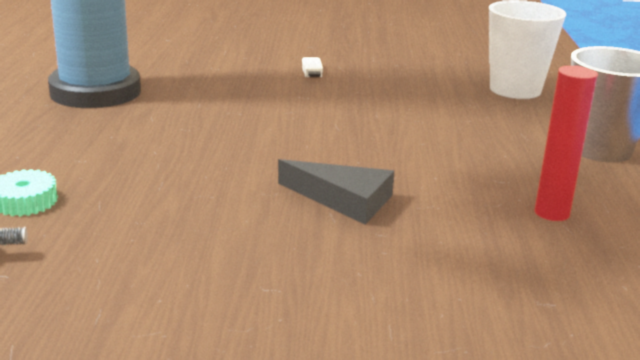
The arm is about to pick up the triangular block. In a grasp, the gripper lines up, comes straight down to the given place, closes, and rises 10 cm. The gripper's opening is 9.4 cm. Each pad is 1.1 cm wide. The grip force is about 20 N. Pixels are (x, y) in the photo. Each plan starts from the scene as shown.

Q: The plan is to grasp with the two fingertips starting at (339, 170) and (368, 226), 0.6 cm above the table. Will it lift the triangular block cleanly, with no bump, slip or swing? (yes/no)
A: yes

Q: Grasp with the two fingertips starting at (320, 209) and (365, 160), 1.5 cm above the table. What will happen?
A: It's held firmly, and lifts cleanly.

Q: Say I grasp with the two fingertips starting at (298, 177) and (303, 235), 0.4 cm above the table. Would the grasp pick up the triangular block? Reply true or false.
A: true

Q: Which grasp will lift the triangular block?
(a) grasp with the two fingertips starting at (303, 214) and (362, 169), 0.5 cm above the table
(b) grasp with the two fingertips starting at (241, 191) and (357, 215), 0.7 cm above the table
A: (a)

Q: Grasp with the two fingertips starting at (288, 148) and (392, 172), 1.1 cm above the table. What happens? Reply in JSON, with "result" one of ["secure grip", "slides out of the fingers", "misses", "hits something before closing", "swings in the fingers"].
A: {"result": "misses"}

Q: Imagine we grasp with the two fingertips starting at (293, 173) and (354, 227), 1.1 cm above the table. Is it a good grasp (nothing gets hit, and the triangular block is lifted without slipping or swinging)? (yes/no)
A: no
